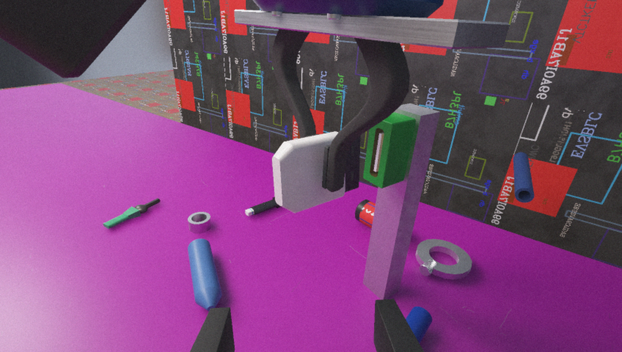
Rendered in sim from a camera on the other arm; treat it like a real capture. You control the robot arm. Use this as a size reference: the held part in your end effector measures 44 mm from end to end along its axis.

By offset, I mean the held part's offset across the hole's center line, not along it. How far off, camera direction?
12.5 mm too close to the camera.

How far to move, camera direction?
12.5 mm away from the camera.

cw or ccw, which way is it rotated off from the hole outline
ccw

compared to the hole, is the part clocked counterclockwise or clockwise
counterclockwise

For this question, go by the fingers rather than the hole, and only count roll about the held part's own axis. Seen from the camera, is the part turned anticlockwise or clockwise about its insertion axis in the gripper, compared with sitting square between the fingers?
Anticlockwise

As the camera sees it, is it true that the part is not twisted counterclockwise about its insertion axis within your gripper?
No

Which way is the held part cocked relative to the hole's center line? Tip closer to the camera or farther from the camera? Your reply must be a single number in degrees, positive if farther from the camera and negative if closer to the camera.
0

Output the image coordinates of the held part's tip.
(355, 160)

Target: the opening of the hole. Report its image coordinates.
(376, 153)

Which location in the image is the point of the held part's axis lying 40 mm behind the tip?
(285, 179)

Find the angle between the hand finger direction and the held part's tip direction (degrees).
90°

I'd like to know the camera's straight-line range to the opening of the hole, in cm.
18.5 cm

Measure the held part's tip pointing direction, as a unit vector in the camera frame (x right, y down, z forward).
[0.81, -0.23, 0.54]

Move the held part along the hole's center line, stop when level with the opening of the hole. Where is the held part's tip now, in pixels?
(393, 149)
